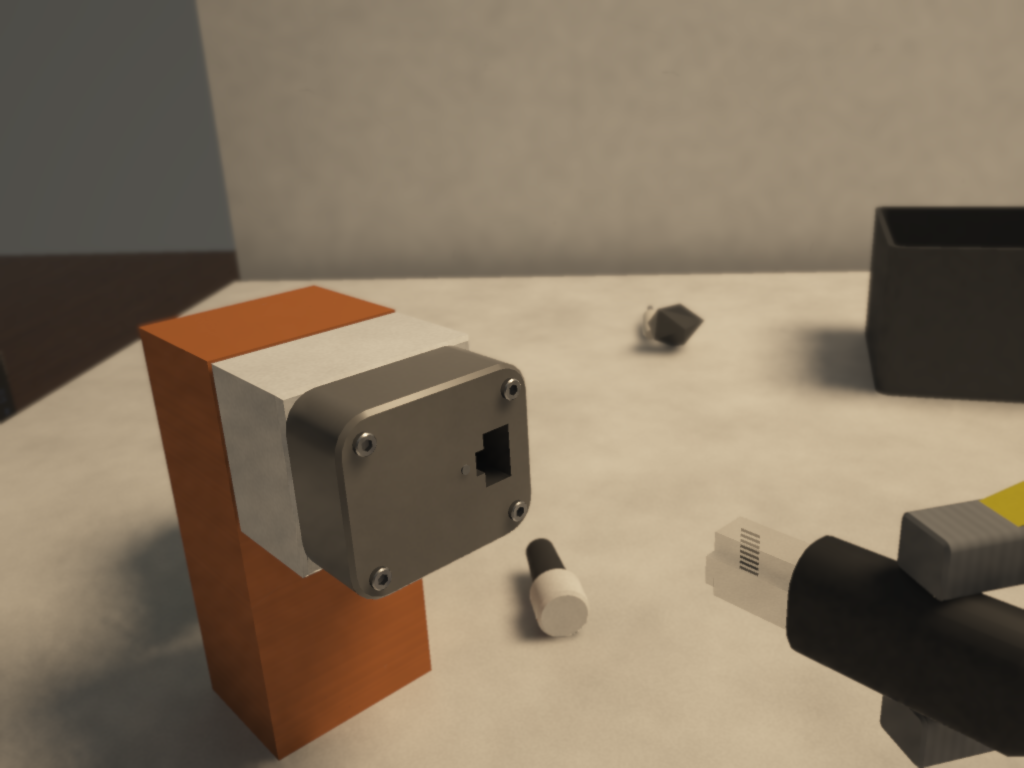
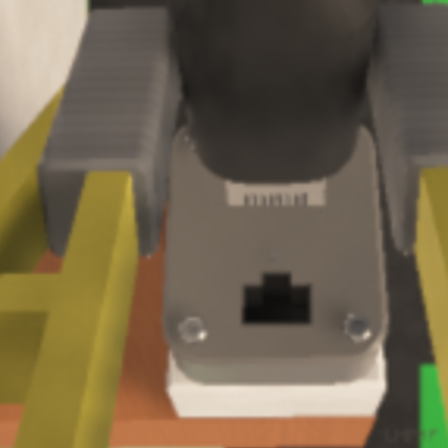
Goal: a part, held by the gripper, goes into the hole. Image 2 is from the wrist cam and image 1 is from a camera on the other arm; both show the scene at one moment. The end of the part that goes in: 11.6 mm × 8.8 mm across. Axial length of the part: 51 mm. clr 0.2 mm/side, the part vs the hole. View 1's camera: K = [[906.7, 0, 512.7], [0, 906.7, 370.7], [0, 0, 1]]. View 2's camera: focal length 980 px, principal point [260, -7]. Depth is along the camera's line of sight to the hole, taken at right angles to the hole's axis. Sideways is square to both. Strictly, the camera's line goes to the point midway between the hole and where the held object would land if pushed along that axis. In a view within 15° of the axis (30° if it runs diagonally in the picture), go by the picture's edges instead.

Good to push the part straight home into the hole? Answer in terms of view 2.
Yes. It's lined up and straight, so slide it straight in.
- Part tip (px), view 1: [725, 555]
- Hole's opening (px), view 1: [497, 455]
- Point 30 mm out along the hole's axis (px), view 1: [606, 503]
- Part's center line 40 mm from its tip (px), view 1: [984, 668]
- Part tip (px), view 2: [275, 180]
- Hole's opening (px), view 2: [276, 304]
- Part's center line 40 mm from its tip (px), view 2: [272, 10]
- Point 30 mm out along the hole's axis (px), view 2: [275, 247]
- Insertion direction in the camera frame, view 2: [0.02, 0.54, 0.84]
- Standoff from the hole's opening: 56 mm
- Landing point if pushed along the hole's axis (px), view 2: [277, 304]
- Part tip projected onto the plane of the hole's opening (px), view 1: [497, 455]

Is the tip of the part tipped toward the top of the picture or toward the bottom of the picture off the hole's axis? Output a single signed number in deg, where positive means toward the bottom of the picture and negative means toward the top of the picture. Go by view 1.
0

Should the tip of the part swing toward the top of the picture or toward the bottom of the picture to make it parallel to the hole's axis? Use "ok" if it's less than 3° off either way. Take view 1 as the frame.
ok
